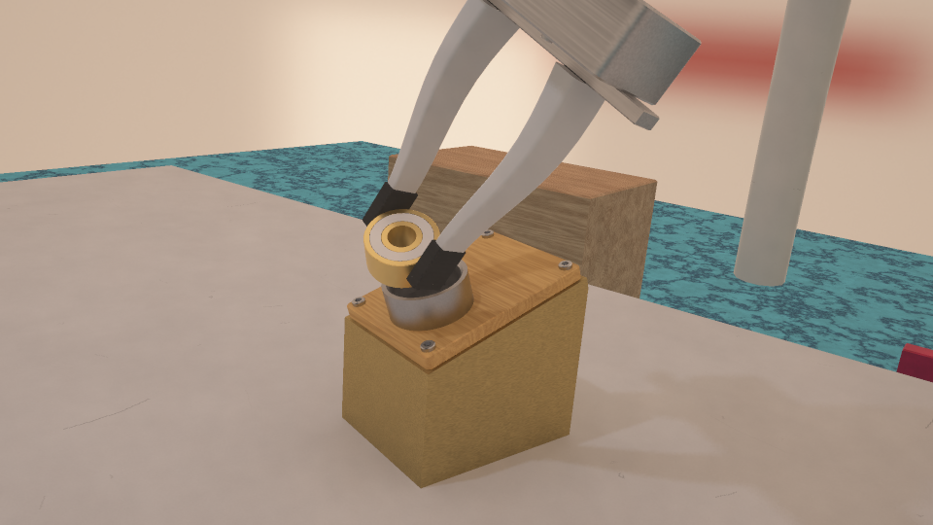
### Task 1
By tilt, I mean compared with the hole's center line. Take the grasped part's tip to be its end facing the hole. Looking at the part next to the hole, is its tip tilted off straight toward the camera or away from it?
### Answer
Its tip is tilted off away from the camera.
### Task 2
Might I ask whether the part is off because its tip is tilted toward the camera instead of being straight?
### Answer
No
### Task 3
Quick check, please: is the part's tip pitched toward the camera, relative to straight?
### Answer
No
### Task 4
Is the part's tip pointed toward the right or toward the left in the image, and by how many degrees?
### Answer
Toward the left, 7°
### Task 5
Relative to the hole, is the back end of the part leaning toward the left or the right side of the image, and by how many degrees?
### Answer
Toward the right side, 7 degrees
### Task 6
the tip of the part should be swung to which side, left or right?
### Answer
right
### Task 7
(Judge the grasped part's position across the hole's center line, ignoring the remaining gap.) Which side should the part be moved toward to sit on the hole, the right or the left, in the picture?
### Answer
right
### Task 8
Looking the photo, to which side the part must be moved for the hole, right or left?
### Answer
Right
